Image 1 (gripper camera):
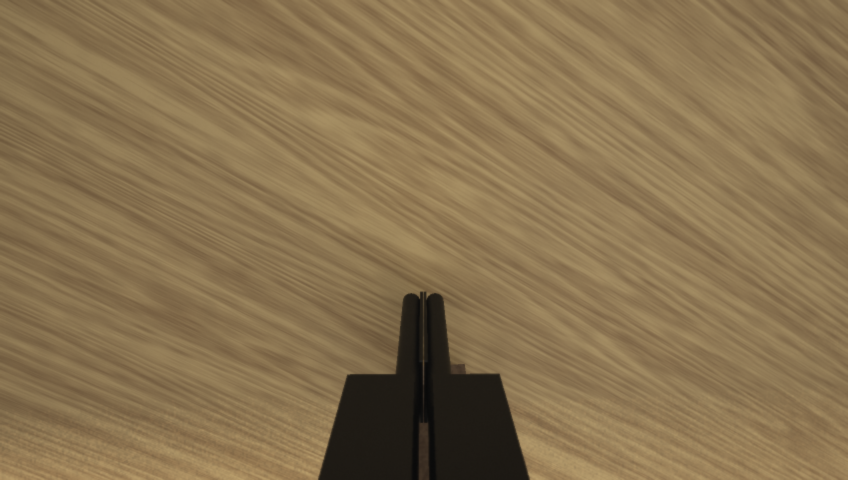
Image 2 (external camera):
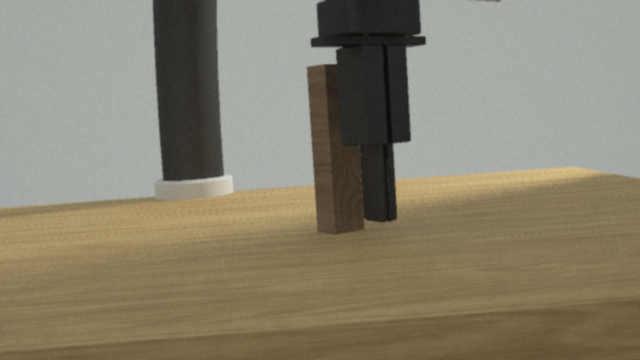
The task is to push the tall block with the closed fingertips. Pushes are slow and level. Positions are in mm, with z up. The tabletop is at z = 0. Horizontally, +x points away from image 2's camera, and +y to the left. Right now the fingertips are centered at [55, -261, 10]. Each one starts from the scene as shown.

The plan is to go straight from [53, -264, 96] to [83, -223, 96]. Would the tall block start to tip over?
Yes.

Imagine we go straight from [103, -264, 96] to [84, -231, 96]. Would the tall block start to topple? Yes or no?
Yes

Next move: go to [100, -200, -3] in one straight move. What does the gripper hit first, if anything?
The tall block

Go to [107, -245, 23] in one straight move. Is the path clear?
No
